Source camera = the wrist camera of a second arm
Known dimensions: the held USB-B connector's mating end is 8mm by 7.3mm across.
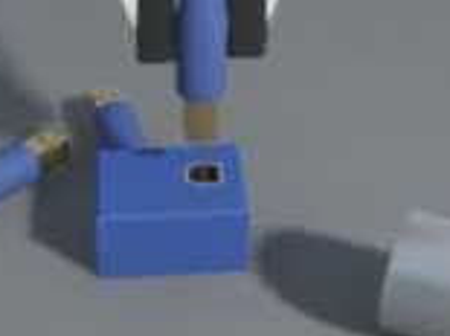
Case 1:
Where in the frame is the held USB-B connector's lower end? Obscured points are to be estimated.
(200, 134)
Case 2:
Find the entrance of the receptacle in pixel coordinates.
(203, 173)
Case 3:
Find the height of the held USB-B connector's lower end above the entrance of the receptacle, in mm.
11
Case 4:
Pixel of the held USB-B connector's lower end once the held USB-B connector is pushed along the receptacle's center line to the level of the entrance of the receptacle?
(200, 173)
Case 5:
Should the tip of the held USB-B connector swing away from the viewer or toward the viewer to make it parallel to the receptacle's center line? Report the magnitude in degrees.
0°
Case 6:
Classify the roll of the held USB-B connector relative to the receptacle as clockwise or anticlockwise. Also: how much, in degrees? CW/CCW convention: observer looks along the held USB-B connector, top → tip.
Can't tell exactly from this view: somewhere between 6° clockwise and 32° anticlockwise. A closer look or another angle would help.
